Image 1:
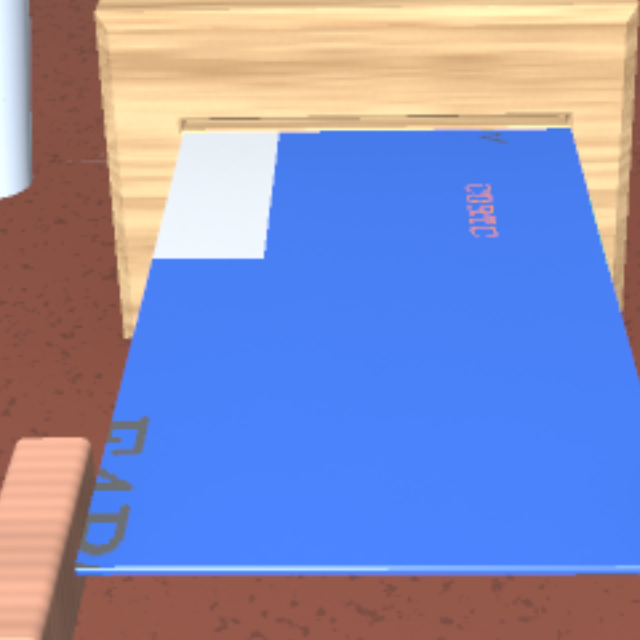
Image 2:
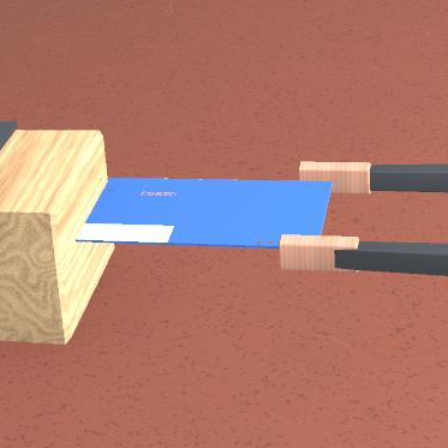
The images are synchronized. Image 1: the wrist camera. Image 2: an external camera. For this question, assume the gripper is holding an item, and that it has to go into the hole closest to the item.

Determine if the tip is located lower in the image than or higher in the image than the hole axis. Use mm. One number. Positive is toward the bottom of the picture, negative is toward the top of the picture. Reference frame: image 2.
0
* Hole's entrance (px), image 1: (375, 124)
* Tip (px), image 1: (376, 132)
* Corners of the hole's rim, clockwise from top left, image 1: (187, 122), (563, 117), (563, 127), (188, 132)
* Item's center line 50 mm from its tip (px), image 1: (378, 337)
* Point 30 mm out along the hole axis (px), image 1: (376, 232)
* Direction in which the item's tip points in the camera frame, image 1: [0.02, -0.39, 0.92]
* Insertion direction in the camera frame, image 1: [0.02, -0.39, 0.92]
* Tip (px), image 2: (93, 208)
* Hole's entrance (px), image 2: (86, 208)
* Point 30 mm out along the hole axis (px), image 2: (163, 210)
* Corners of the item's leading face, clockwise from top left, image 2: (108, 179), (108, 181), (76, 240), (76, 237)
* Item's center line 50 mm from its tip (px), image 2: (224, 211)
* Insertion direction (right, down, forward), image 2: [-0.93, 0.00, 0.36]
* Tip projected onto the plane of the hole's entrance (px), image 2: (86, 208)
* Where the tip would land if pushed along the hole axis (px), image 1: (376, 123)
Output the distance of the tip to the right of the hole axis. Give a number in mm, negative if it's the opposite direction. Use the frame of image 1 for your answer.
0
